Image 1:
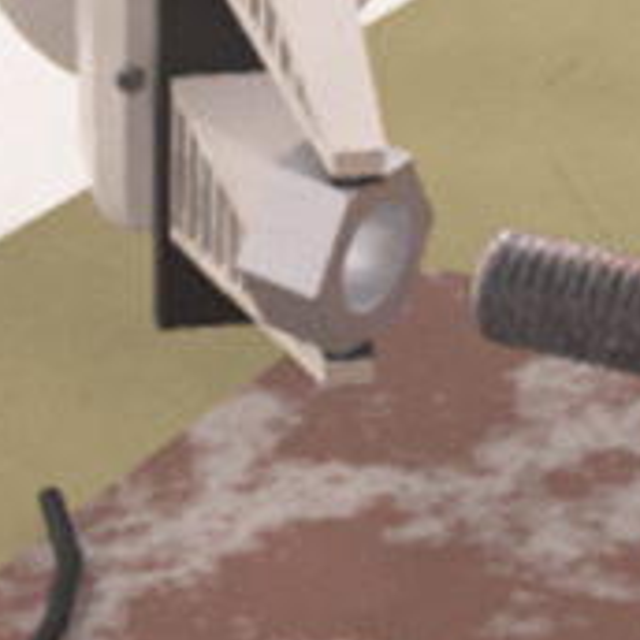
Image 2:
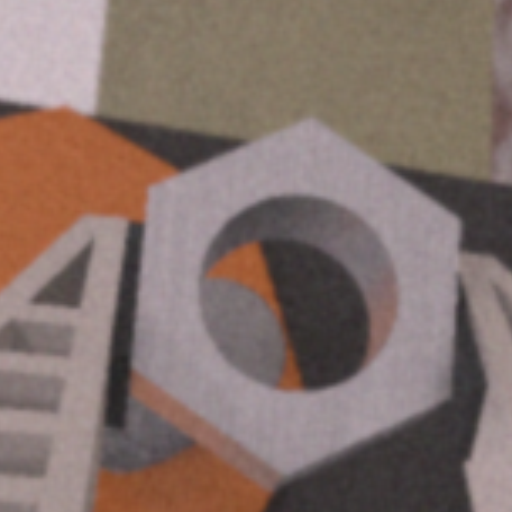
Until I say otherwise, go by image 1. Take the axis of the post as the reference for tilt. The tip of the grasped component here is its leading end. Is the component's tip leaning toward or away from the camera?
It's leaning away from the camera.

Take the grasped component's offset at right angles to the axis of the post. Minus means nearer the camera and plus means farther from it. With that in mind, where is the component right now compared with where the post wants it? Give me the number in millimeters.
+2.0 mm

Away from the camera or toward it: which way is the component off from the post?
away

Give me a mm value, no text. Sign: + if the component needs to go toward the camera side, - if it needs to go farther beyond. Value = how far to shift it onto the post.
2.0

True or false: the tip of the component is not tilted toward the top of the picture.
True

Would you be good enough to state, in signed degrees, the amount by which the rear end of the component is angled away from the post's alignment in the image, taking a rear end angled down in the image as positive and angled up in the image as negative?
-9°
